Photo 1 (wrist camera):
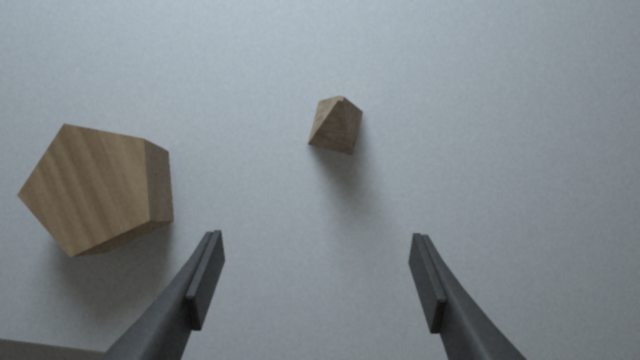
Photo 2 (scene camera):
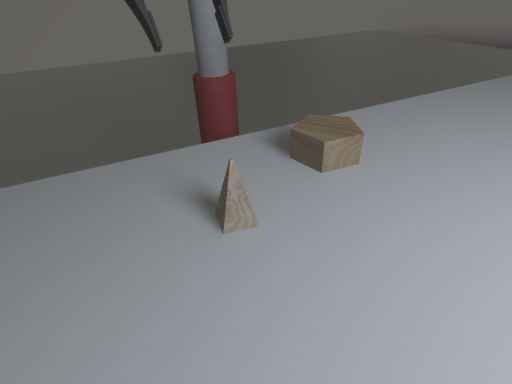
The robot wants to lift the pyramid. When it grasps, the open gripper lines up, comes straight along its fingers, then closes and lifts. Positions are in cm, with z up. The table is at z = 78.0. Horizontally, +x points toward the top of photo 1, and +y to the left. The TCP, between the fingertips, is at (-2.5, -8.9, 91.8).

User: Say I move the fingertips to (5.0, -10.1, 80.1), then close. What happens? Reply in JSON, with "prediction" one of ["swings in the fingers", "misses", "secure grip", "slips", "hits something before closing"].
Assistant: {"prediction": "secure grip"}

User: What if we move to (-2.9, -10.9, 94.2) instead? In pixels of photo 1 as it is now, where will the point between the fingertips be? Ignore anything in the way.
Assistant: (392, 265)

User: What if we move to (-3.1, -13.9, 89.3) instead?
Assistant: (444, 257)

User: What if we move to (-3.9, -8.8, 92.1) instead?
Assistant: (312, 292)

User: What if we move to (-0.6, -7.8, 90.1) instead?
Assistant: (287, 195)
